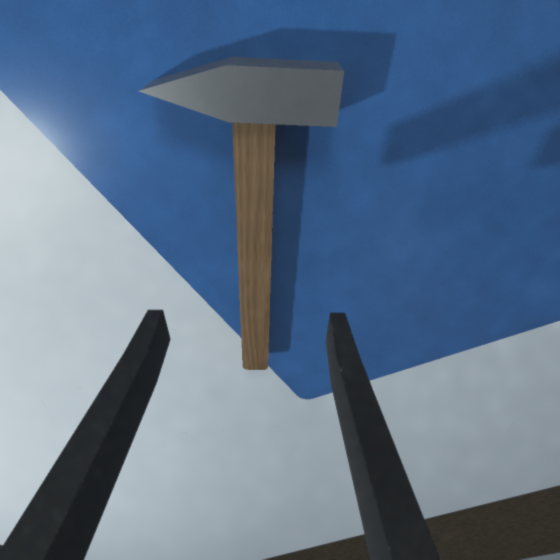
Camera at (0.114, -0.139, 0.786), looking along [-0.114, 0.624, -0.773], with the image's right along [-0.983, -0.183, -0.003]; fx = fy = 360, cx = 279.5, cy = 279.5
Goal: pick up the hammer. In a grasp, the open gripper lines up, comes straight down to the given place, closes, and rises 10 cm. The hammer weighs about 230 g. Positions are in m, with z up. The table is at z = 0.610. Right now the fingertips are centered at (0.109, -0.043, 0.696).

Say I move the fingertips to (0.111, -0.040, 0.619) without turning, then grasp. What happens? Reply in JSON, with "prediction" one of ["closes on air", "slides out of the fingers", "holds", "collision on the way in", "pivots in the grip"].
{"prediction": "holds"}
